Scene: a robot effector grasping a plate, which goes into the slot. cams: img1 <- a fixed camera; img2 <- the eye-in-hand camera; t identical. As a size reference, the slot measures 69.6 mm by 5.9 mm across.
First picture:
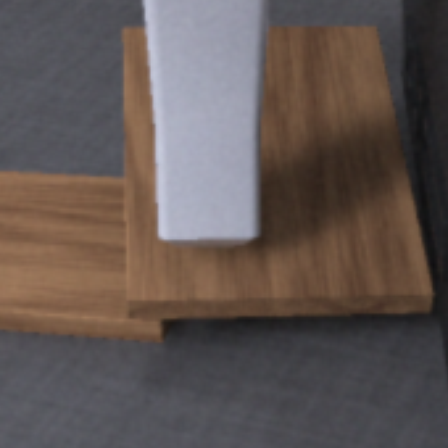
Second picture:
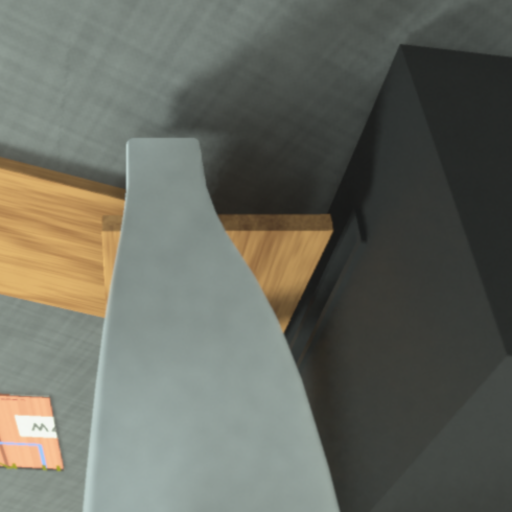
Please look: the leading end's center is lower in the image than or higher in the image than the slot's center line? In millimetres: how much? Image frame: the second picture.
7.6 mm higher
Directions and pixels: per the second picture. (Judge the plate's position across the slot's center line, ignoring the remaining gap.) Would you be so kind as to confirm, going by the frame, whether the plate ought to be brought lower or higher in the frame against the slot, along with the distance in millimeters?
Lower, 7.6 mm
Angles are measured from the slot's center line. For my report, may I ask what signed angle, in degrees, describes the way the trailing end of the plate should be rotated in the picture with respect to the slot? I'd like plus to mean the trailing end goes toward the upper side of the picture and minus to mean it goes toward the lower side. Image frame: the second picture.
+6.5°
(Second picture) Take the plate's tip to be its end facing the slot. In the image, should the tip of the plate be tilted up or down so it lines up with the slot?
down
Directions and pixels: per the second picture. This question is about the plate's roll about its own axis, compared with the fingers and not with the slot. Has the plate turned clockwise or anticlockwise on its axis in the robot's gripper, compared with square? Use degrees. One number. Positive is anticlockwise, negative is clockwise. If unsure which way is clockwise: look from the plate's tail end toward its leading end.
-21.5
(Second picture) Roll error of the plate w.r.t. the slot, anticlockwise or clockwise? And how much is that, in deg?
12.2° clockwise
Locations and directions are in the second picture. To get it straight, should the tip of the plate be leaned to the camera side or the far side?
Lean it 1.6° to the far side.
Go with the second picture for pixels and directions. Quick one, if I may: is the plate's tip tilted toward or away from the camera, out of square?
Toward
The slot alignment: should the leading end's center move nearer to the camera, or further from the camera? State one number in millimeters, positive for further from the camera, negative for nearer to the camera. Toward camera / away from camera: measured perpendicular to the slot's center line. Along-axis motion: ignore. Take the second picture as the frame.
-0.5
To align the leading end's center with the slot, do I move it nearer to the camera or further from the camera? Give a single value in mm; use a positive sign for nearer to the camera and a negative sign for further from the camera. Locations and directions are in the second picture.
0.5
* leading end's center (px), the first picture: (401, 156)
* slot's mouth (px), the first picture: (421, 132)
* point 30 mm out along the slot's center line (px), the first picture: (230, 139)
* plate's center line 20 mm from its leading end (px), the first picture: (278, 158)
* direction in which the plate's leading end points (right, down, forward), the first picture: [1.00, -0.03, 0.08]
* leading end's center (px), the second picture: (296, 299)
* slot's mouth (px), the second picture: (305, 332)
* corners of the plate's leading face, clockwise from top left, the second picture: (331, 214), (333, 230), (271, 359), (269, 347)
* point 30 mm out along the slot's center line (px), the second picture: (177, 319)
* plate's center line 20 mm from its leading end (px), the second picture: (210, 299)
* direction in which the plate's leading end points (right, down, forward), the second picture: [1.00, 0.00, 0.00]
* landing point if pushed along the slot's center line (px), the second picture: (307, 300)
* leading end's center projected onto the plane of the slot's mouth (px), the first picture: (418, 155)
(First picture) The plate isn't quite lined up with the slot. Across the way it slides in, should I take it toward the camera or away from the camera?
toward
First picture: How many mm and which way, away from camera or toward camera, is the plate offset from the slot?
6.7 mm away from the camera.
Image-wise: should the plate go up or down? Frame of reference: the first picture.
Up
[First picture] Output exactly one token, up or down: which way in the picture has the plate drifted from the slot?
down
